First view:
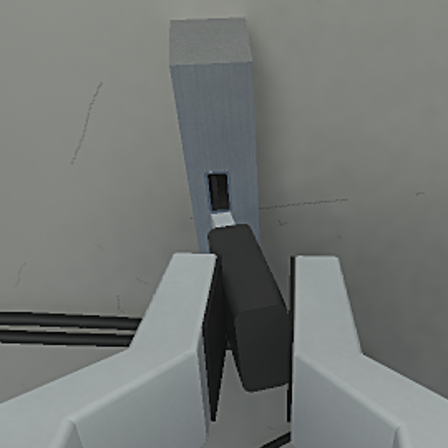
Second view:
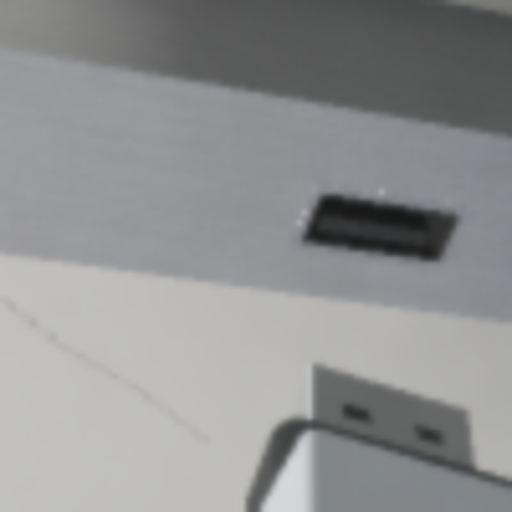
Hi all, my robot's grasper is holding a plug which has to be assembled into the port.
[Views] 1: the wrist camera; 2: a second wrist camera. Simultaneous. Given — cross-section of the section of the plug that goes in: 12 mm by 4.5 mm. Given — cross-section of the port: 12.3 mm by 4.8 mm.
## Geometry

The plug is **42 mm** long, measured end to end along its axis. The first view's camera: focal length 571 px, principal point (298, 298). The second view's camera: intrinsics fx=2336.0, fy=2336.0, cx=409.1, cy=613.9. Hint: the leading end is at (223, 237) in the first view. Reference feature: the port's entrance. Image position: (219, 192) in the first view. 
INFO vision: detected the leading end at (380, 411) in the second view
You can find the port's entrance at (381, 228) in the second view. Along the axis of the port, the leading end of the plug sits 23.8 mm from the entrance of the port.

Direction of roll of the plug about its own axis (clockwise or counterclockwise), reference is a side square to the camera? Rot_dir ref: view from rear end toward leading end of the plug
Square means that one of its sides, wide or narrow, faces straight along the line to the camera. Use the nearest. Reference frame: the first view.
Clockwise
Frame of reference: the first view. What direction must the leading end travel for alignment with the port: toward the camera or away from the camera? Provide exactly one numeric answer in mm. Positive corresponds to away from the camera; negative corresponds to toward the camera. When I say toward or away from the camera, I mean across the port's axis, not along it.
7.5
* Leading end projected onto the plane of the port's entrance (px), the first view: (218, 168)
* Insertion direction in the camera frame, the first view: [-0.13, -0.78, 0.61]
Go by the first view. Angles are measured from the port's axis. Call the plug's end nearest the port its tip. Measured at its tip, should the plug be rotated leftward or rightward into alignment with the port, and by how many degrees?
Rightward, 7°
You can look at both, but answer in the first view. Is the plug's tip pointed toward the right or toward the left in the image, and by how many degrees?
Toward the left, 7°
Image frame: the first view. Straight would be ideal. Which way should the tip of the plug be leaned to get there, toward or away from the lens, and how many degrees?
Toward the lens, 18°
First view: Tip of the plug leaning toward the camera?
No
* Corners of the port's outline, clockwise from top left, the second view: (321, 192), (461, 214), (439, 262), (300, 242)
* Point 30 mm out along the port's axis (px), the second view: (495, 485)
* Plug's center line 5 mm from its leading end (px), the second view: (381, 446)
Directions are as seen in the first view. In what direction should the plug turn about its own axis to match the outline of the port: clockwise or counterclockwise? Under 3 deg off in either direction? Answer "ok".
ok
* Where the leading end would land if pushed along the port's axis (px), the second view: (297, 209)
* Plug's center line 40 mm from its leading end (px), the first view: (262, 343)
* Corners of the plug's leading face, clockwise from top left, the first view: (210, 214), (230, 211), (236, 258), (216, 262)
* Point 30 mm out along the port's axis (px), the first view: (225, 280)
